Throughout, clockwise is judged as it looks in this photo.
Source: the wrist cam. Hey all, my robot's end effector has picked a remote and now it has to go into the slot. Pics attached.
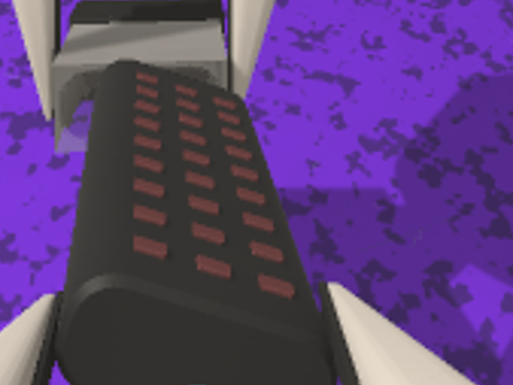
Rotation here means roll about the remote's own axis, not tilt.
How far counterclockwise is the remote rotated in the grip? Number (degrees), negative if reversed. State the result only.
-20
